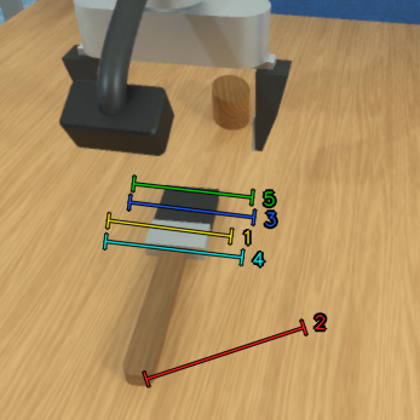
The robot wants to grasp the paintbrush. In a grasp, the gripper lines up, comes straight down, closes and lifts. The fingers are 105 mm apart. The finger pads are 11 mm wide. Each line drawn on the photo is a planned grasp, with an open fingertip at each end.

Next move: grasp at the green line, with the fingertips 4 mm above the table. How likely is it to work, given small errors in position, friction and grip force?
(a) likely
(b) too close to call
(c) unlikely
c
